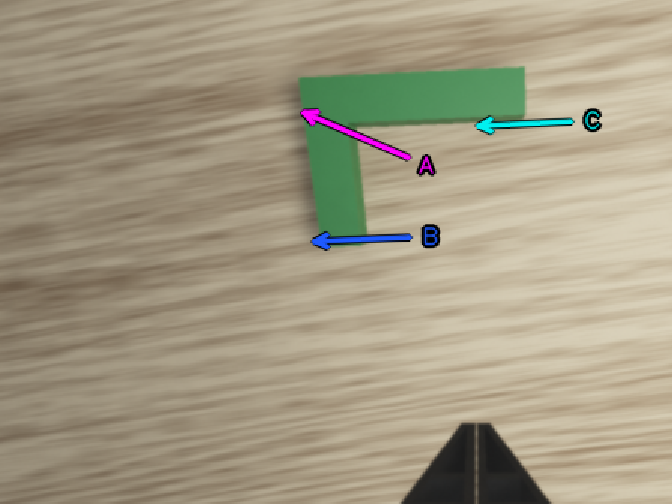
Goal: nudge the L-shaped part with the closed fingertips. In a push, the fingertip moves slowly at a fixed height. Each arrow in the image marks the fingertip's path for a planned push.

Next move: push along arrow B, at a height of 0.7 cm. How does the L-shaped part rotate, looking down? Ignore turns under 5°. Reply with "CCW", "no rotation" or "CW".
CW
